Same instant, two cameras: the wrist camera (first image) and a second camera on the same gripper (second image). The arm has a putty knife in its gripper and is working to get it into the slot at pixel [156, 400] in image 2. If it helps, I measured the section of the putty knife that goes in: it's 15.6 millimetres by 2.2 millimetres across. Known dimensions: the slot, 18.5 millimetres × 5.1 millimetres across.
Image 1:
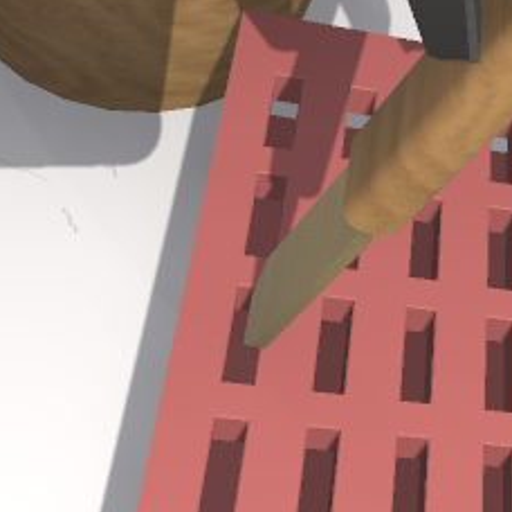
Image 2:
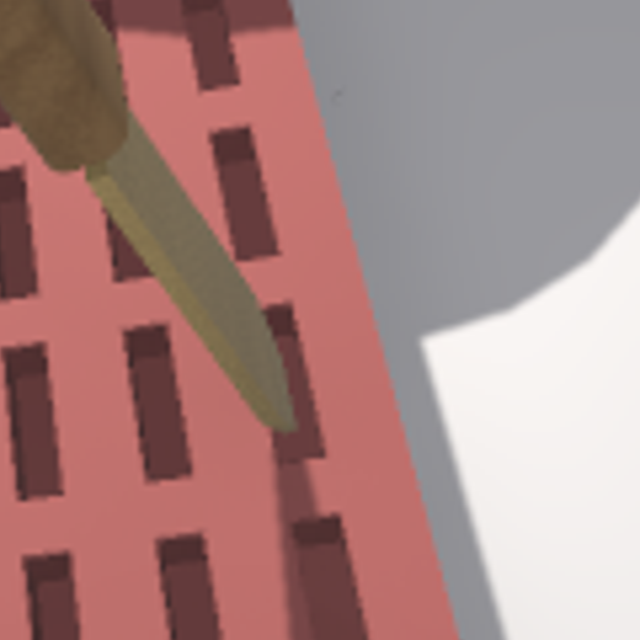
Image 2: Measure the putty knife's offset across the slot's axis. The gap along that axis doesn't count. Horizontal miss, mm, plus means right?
14.1 mm

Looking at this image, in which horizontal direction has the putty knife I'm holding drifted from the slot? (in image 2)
To the right.

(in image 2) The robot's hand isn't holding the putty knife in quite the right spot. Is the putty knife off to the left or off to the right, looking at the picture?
It's off to the right.

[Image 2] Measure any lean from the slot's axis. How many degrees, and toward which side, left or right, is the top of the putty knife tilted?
14 degrees, left

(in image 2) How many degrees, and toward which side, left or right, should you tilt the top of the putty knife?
14 degrees, right

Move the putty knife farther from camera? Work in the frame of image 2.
Yes

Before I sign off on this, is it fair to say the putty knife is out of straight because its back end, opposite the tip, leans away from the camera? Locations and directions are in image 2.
Yes
